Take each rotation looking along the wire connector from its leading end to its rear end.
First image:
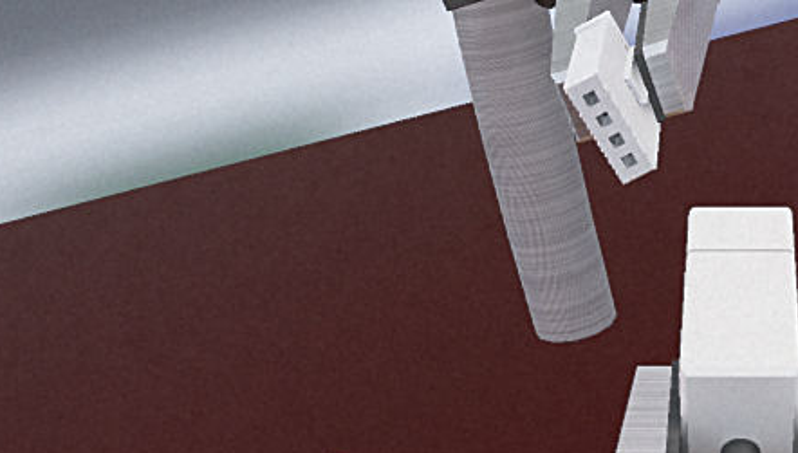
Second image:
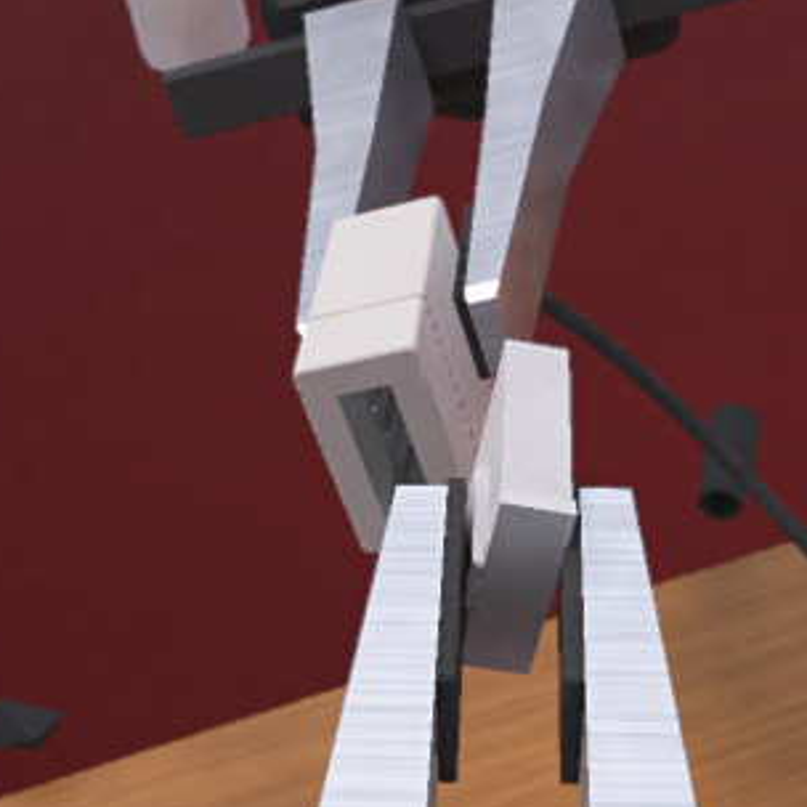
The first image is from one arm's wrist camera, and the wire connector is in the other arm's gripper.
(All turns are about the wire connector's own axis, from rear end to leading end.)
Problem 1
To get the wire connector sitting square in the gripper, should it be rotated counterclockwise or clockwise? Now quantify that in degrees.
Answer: clockwise, 11°
